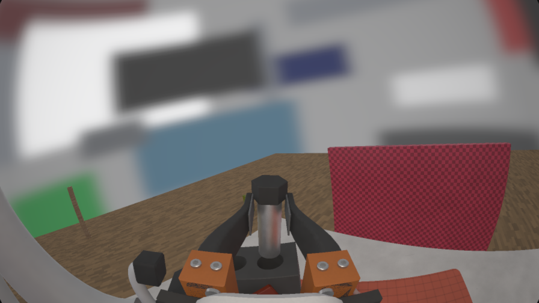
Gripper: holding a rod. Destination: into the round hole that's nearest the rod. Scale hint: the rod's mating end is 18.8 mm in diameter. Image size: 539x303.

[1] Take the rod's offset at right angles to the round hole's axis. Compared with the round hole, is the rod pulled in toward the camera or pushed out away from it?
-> Pushed out

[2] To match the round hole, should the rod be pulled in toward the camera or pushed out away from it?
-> Pulled in

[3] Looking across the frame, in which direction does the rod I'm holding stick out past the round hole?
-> To the right.

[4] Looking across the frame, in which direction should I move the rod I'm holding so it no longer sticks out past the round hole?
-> To the left.

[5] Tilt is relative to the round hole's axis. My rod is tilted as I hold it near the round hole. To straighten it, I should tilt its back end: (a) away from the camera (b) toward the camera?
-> a

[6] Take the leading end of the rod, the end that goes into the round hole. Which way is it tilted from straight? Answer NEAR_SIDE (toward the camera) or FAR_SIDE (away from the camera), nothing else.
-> FAR_SIDE

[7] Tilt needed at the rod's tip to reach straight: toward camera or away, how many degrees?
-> Toward, 10°

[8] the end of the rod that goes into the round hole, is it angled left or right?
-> left
